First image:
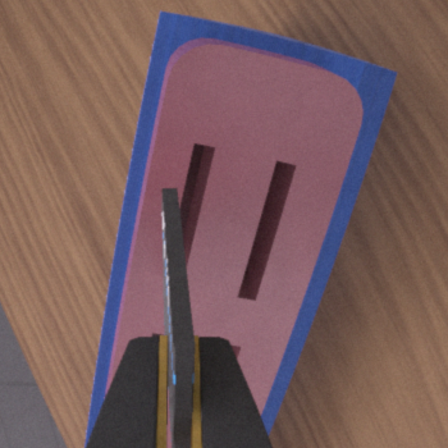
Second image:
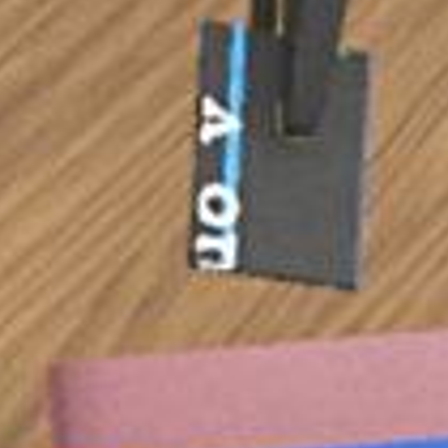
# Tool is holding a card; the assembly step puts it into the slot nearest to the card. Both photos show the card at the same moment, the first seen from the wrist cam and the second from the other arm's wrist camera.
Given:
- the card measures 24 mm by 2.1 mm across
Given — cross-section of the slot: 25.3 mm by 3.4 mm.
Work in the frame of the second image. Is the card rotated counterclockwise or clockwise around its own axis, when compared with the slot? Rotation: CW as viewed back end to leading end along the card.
Counterclockwise
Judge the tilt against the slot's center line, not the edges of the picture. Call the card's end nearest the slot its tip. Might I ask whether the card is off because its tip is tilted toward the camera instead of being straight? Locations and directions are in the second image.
Yes
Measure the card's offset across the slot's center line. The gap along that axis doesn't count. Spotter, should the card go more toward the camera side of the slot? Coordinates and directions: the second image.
No
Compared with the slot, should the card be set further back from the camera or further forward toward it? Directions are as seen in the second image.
Further back
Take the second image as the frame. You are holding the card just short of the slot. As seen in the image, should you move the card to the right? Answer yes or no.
No
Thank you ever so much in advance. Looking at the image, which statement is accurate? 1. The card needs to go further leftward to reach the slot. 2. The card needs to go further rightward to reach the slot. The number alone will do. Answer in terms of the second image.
1
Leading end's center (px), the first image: (169, 258)
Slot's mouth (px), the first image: (187, 219)
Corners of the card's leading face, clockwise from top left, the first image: (161, 187), (177, 187), (176, 318), (163, 319)
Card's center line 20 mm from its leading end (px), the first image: (177, 350)
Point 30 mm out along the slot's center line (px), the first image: (201, 312)
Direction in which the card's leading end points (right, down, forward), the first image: [-0.06, -0.71, 0.70]
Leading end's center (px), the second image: (275, 278)
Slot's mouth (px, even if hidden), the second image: (255, 353)
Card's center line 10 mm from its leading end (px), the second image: (279, 203)
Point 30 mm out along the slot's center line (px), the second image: (233, 127)
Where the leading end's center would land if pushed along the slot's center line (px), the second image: (281, 348)
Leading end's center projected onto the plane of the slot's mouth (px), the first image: (168, 234)
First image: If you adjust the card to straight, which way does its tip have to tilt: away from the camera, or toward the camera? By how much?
Away from the camera, 10 degrees
